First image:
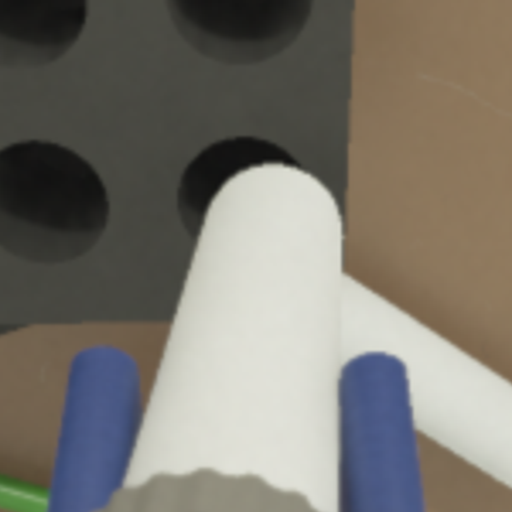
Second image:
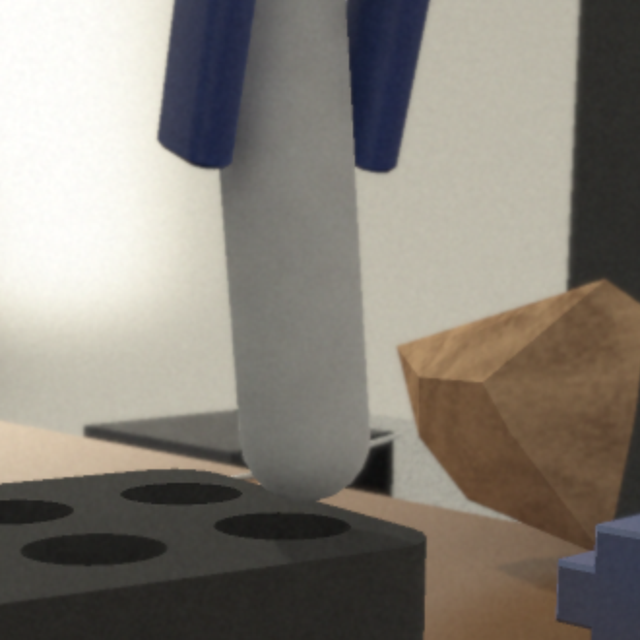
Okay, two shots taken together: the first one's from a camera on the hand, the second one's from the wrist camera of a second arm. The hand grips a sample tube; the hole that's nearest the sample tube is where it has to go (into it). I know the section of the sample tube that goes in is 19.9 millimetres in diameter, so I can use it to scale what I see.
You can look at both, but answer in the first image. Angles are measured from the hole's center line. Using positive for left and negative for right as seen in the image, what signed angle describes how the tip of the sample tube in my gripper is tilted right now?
-5°

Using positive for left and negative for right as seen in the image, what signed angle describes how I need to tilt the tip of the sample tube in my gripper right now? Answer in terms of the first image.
5°

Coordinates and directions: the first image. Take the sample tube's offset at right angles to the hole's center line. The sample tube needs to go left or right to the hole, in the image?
Left

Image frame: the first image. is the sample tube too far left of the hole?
no

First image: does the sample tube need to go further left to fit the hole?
yes
